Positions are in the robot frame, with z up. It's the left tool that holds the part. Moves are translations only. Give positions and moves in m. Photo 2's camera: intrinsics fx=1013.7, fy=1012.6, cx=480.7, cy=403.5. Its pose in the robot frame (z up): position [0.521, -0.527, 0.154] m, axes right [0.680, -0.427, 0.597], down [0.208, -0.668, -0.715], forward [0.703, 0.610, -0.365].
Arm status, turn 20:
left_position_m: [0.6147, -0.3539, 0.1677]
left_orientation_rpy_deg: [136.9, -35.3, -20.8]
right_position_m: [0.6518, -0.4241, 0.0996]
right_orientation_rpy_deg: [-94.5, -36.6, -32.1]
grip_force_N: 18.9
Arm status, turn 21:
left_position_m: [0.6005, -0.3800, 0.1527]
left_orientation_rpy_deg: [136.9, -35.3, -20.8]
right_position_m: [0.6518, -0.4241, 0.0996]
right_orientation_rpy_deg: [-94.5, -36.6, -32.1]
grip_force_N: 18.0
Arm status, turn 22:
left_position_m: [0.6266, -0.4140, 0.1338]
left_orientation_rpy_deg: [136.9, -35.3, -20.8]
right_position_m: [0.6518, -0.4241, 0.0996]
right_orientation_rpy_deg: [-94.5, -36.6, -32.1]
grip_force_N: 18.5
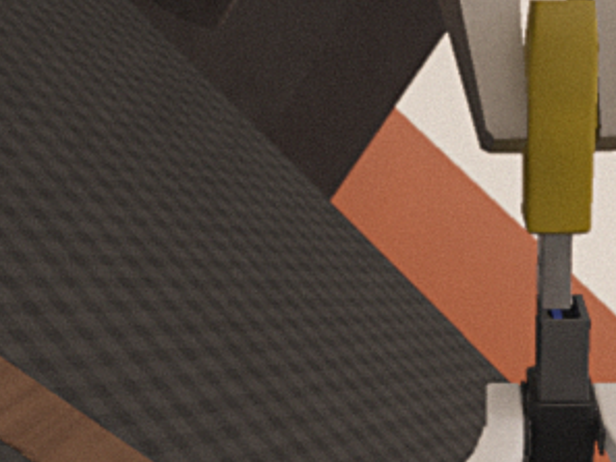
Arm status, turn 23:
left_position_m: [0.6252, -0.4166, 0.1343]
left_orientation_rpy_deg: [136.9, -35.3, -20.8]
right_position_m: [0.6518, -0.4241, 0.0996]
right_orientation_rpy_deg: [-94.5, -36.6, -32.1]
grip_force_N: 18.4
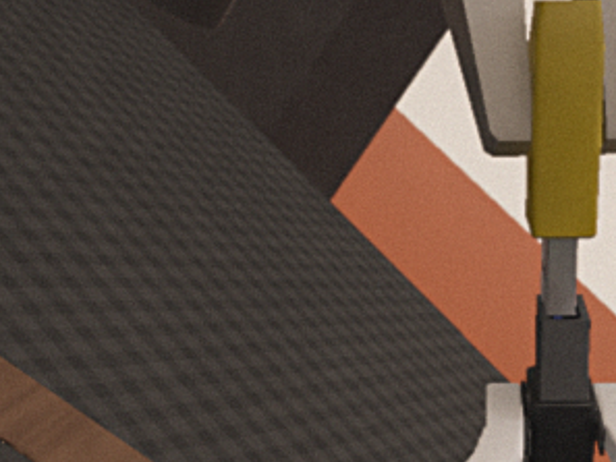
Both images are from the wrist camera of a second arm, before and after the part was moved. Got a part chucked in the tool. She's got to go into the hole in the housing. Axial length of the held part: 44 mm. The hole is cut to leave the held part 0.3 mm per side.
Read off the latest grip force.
18.4 N
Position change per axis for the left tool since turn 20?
[0.0105, -0.0627, -0.0334]
